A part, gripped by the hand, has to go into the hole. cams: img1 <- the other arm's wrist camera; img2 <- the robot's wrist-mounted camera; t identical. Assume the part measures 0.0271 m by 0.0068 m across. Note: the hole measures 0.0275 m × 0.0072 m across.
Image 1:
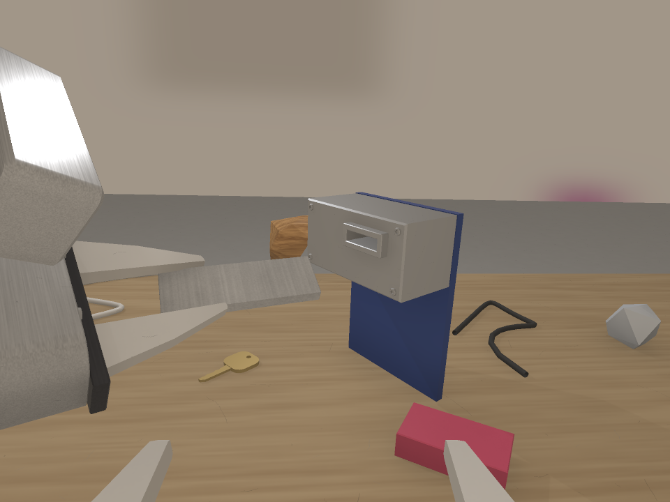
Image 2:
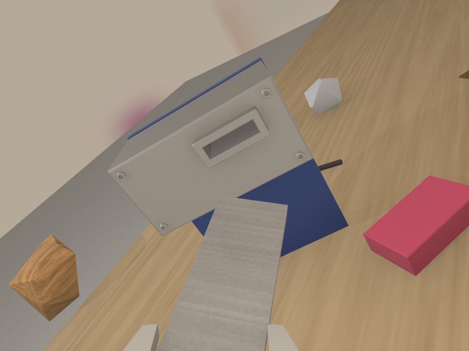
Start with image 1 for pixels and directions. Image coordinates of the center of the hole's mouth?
(360, 240)
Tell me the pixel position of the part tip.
(313, 277)
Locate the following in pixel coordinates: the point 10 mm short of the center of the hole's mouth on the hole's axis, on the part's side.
(348, 242)
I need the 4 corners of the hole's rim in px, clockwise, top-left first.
(346, 229), (376, 239), (376, 251), (345, 240)
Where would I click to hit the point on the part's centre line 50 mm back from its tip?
(224, 287)
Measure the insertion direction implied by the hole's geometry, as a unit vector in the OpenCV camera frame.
[0.78, -0.16, 0.61]
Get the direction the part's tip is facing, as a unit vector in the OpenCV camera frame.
[0.93, -0.09, 0.35]
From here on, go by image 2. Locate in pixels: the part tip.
(253, 206)
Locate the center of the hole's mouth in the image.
(230, 140)
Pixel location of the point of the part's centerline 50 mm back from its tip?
(221, 318)
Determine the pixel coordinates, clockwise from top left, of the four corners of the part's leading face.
(220, 195), (287, 204), (286, 217), (221, 207)
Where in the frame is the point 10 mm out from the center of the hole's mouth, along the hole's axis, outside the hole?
(231, 148)
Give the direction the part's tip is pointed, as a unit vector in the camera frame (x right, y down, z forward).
[0.23, -0.58, 0.78]
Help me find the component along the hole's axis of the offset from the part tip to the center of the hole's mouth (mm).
35.2 mm
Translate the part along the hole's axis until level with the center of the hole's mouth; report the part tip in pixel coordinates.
(247, 168)
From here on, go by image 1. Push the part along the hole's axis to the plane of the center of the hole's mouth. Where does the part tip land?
(359, 266)
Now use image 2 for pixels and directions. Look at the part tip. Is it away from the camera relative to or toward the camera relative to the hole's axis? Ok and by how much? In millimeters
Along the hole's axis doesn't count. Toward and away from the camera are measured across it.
Away, 15.6 mm
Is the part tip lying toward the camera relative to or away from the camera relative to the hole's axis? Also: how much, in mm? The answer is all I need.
Away, 15.6 mm
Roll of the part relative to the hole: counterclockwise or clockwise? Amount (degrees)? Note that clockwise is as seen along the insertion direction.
Clockwise, 30°
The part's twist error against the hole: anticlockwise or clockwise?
The twist error is clockwise.
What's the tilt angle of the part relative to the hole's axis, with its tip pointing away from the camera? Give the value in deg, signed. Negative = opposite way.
-8
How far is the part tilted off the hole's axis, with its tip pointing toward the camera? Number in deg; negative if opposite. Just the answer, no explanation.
+8
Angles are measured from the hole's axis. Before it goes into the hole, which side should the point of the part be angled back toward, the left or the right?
It should be angled back toward the left.
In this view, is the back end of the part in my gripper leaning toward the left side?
Yes
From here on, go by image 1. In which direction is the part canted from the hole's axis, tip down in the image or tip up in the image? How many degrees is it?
Down, 6°
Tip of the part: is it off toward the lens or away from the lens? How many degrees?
Toward the lens, 17°
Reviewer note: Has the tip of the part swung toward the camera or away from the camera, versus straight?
The tip has swung 17° toward the camera.
